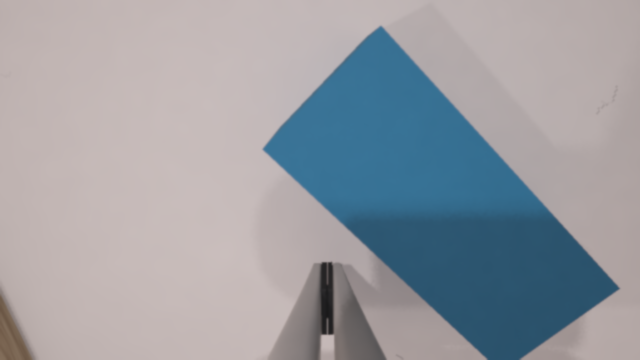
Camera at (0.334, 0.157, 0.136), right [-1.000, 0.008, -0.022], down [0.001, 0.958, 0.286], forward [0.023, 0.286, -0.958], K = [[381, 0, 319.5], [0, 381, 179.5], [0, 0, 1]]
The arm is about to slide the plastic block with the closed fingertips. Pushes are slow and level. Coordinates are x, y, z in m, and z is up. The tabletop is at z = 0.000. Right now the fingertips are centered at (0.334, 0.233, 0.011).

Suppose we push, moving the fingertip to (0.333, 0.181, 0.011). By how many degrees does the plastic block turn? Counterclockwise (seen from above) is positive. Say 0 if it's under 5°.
-22
